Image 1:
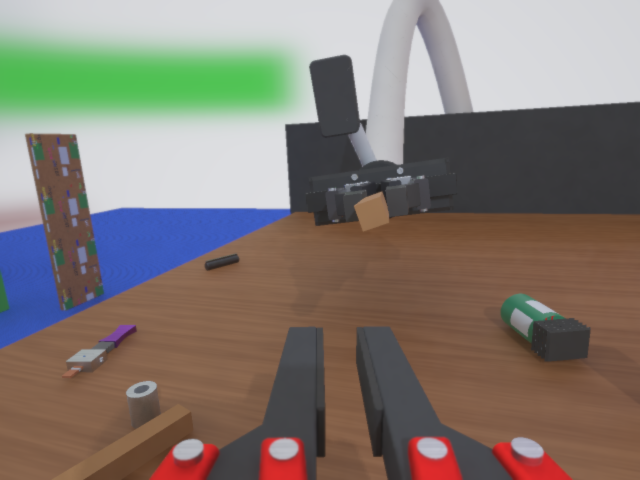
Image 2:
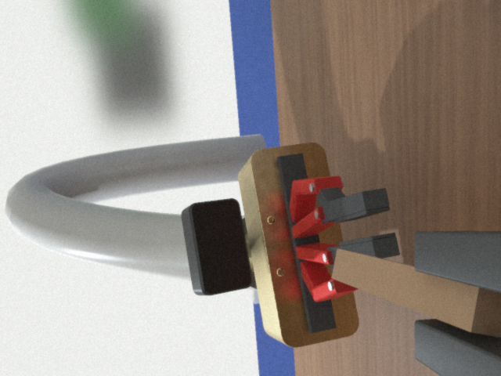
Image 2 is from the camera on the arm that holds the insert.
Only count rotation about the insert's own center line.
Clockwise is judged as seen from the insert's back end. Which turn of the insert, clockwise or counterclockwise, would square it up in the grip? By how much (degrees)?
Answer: Counterclockwise, 12 deg
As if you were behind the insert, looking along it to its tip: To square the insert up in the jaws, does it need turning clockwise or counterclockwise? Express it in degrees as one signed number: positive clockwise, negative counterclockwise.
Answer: -12
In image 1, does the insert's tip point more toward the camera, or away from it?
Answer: Toward
